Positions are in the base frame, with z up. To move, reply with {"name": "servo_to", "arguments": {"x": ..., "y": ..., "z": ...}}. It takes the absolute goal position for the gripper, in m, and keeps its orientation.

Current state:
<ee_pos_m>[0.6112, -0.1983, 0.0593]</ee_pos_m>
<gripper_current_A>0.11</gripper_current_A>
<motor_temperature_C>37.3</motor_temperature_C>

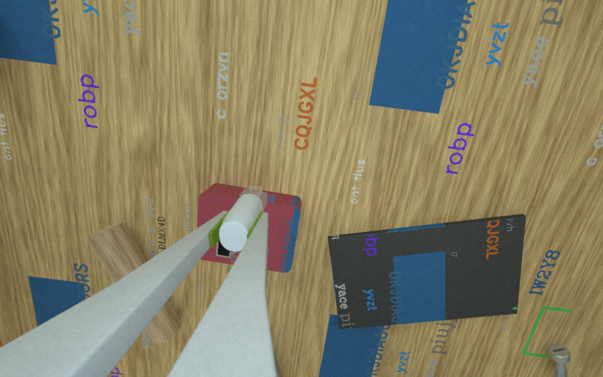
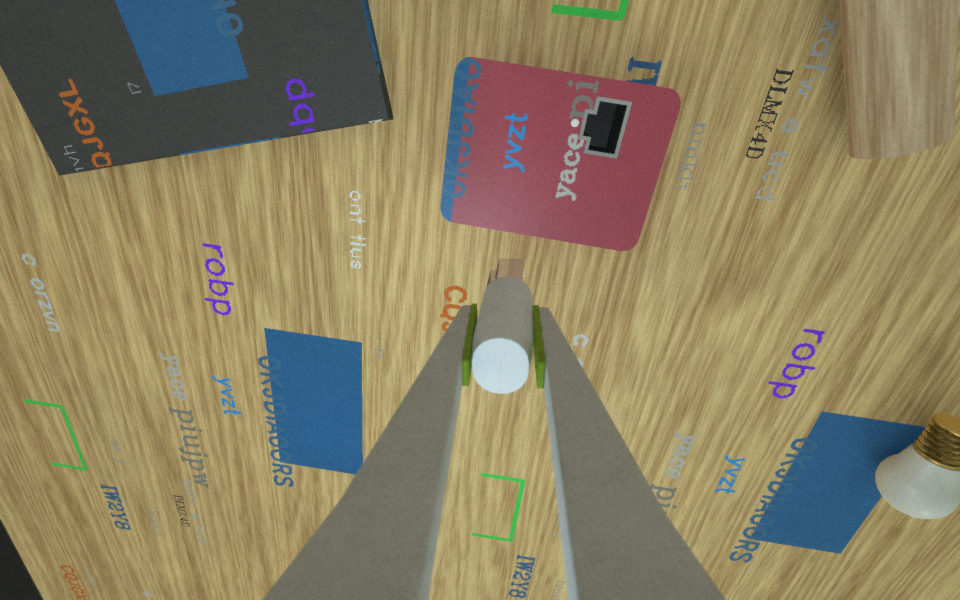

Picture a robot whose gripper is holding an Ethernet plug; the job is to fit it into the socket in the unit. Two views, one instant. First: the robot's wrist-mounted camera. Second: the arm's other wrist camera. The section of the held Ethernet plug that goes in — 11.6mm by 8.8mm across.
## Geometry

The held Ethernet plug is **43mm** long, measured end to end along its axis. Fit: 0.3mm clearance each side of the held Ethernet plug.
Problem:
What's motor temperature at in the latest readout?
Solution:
37.3 C

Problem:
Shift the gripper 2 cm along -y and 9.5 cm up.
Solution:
{"name": "servo_to", "arguments": {"x": 0.6112, "y": -0.2183, "z": 0.1543}}
